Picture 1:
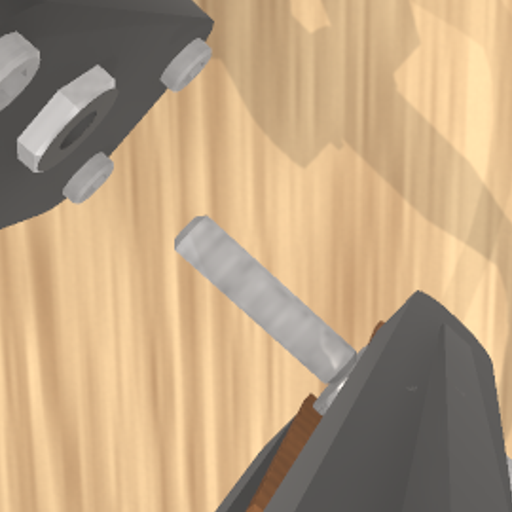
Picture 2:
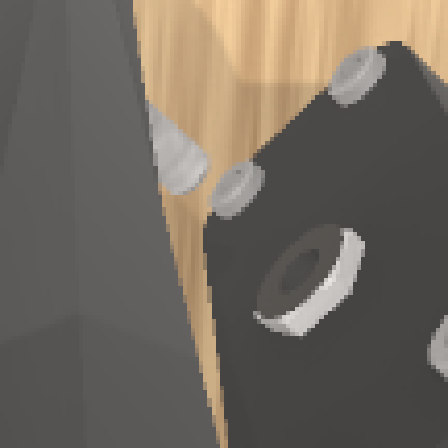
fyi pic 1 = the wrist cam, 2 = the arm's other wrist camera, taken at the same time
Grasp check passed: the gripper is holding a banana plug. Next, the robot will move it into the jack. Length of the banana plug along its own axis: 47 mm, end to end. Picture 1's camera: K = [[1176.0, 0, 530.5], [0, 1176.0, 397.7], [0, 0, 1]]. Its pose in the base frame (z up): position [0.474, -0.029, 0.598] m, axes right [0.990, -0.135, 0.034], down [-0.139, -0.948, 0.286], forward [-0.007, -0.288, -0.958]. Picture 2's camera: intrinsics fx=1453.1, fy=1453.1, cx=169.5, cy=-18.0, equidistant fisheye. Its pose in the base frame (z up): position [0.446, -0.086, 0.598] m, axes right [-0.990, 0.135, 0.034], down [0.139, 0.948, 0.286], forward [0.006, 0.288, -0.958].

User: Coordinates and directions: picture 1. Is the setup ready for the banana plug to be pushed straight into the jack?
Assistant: Yes. It's lined up and straight, so push it straight in.
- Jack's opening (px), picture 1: (78, 130)
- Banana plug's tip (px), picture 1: (185, 227)
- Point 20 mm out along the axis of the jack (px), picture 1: (265, 296)
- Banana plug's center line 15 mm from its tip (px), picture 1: (319, 348)
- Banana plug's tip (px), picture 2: (196, 179)
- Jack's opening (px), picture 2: (299, 271)
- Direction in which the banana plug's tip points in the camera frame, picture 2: [0.71, 0.67, 0.22]
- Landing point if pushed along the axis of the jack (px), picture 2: (300, 270)
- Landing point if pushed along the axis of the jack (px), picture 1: (76, 131)
